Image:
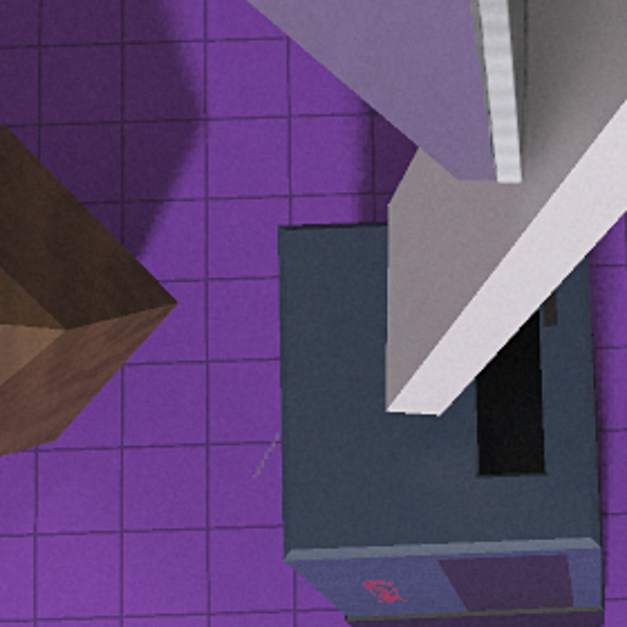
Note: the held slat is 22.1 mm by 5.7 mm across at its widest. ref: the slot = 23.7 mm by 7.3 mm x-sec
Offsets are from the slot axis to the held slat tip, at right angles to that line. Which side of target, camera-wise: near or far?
Far.

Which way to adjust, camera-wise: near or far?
Near.

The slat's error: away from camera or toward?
Away from the camera.

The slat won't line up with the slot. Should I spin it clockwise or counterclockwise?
Spin it 2° counterclockwise.

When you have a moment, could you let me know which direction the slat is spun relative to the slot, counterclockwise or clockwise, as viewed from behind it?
Clockwise

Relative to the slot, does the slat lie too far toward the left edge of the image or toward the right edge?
It lies too far toward the left edge.

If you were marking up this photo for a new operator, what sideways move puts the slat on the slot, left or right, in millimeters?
Right, 8 mm

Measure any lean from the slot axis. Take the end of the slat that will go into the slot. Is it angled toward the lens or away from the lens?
Away from the lens

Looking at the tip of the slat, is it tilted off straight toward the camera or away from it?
Away

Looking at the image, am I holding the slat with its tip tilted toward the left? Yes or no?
Yes

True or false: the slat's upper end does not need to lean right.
true
